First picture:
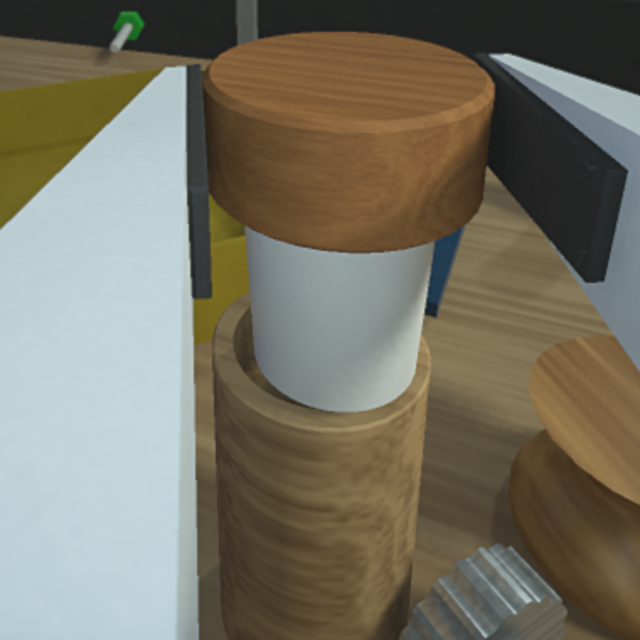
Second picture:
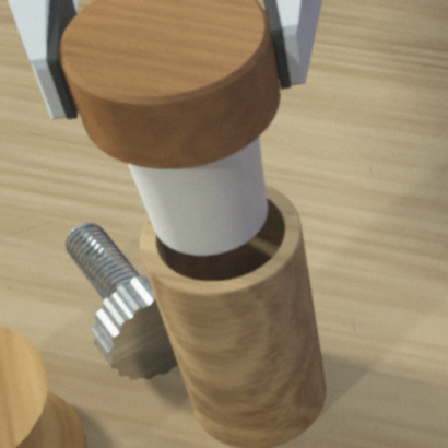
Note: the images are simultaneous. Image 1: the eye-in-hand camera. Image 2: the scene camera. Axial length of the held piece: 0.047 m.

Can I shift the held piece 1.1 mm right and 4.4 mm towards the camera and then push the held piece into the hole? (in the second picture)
Yes. It's already straight, so go ahead.
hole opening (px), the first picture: x=318, y=342
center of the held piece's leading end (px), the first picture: x=333, y=348
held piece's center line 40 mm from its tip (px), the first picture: x=341, y=113
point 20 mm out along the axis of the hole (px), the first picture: x=321, y=236
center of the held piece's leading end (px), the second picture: x=210, y=212
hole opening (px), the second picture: x=220, y=232
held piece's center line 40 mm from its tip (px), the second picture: x=172, y=62
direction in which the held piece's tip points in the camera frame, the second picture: [0.01, 0.61, 0.79]
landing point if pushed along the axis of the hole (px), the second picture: x=212, y=220
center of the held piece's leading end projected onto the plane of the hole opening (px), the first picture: x=332, y=360
